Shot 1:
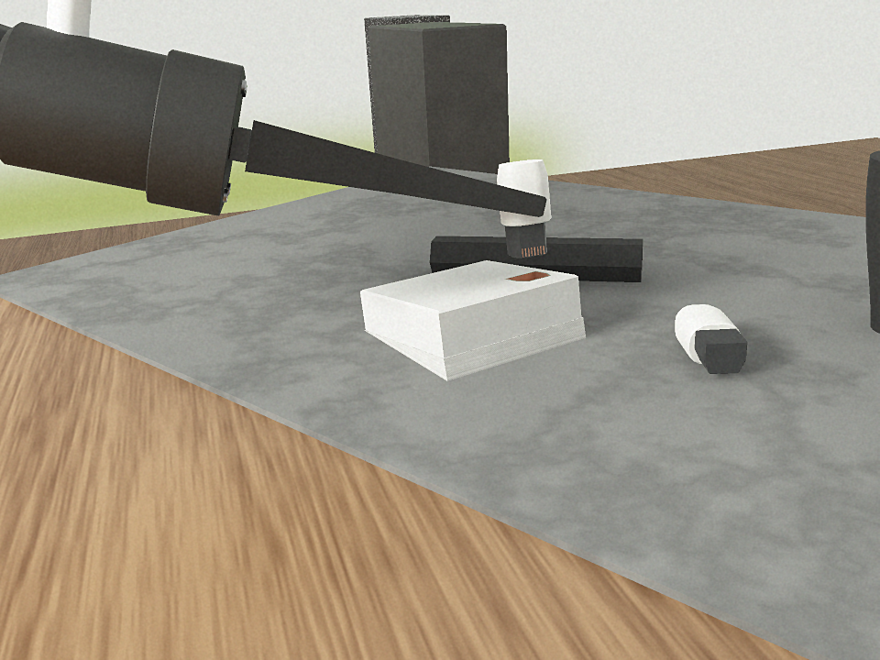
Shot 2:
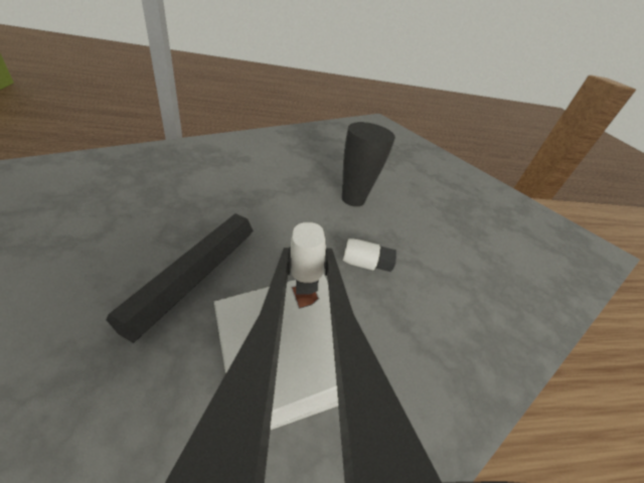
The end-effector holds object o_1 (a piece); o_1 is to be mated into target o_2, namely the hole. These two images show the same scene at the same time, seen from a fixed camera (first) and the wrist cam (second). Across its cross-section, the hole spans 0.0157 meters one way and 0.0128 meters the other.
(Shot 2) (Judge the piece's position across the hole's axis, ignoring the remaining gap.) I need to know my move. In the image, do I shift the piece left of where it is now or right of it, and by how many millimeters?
Left of it, 1 mm
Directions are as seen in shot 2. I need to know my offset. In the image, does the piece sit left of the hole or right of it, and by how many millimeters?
Right of it, 1 mm
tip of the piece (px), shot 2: x=307, y=283
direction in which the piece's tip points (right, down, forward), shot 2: [-0.05, 0.72, 0.70]
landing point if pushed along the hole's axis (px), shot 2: x=307, y=294
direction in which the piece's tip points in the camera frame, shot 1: [0.12, 0.96, 0.26]
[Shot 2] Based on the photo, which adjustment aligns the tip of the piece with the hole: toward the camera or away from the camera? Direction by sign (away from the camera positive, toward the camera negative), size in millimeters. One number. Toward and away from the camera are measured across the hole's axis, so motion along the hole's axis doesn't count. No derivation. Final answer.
0
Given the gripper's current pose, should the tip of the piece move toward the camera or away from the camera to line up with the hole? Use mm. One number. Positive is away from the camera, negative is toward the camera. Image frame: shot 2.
0
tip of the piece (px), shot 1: x=529, y=254
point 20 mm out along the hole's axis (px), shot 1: x=525, y=230
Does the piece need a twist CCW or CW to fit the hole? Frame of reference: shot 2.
It needs a 20° twist CCW.
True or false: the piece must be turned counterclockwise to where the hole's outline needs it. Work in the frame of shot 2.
True
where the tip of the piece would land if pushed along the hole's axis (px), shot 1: x=531, y=277
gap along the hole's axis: 10 mm
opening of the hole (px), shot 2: x=305, y=294
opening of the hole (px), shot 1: x=530, y=276
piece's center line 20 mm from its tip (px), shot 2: x=307, y=260
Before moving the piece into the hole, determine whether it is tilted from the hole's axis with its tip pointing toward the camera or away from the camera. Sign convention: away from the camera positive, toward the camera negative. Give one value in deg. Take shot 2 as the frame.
0
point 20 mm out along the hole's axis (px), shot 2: x=305, y=272
